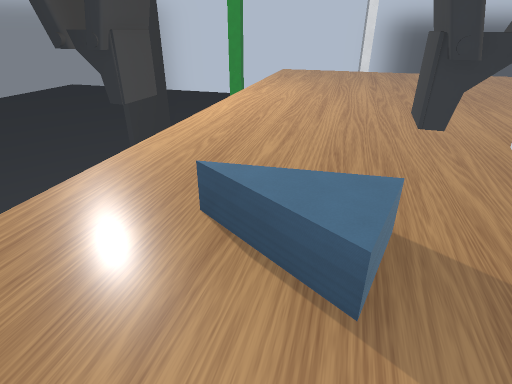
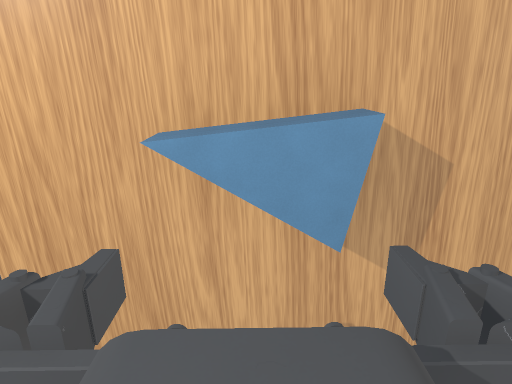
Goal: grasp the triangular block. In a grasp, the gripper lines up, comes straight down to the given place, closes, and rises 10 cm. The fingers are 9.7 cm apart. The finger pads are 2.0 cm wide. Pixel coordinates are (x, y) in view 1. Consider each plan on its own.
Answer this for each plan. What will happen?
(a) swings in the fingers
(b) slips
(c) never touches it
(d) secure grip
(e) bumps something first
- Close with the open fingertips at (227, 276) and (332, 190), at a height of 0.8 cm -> d
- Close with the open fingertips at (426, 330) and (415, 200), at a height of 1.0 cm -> b
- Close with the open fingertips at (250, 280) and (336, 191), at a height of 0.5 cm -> d
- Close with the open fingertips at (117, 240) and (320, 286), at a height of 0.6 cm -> e
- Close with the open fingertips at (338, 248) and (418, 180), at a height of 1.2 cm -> e
